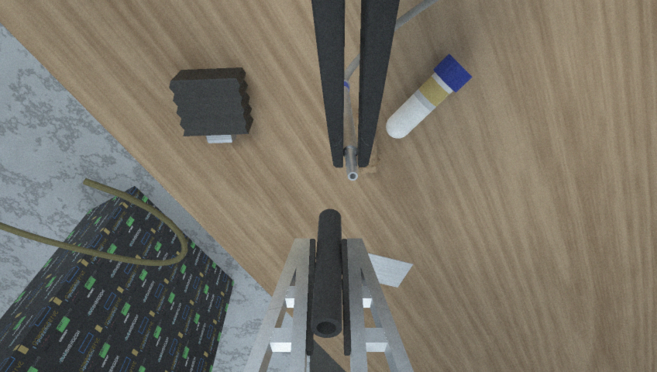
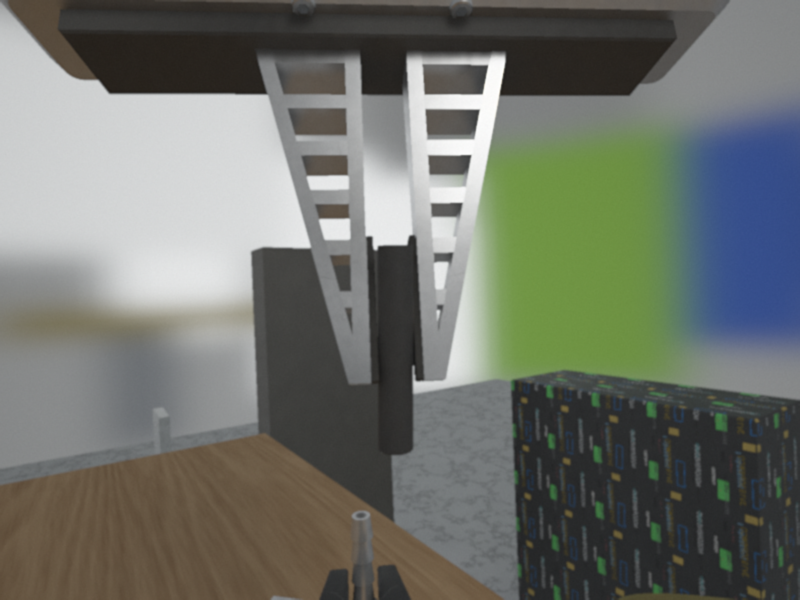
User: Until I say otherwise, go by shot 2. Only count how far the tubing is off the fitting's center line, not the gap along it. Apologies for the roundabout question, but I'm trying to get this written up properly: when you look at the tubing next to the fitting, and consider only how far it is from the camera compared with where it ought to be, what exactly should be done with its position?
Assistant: Move it closer to the camera
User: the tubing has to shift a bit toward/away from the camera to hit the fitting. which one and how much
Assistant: toward, 11 mm
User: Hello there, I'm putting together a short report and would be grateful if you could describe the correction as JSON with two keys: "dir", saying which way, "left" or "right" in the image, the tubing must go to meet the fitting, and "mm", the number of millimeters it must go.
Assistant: {"dir": "left", "mm": 7}
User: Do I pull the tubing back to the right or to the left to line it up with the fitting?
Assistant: left
